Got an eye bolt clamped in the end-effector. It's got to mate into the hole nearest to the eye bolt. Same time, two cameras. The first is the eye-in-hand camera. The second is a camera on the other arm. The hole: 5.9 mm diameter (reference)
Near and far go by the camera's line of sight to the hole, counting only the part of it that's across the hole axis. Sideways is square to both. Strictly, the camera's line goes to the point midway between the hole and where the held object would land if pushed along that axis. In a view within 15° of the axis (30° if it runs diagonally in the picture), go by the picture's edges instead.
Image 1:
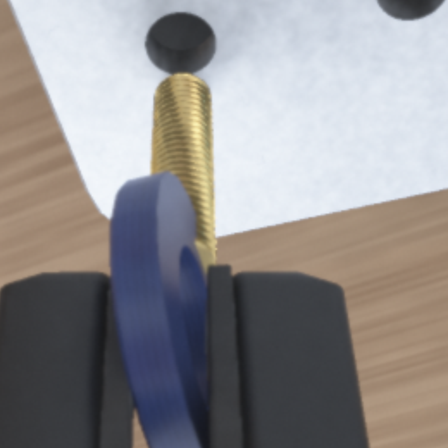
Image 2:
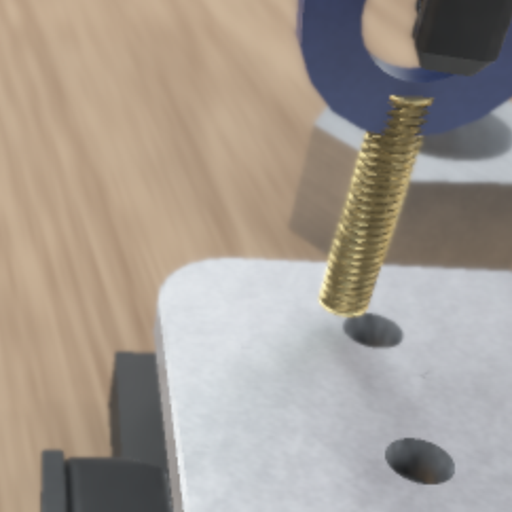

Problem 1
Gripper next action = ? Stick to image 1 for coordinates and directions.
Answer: Shift the eye bolt 3.6 mm closer to the camera. Then guide it straight in.
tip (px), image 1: [182, 97]
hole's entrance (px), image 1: [180, 44]
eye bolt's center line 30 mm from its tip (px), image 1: [180, 353]
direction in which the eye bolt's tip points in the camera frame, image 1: [0.02, -0.68, 0.74]
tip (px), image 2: [342, 303]
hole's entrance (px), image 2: [372, 330]
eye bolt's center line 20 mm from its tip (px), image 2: [402, 106]
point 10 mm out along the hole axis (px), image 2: [402, 241]
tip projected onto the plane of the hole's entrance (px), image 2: [336, 324]
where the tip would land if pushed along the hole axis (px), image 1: [182, 82]
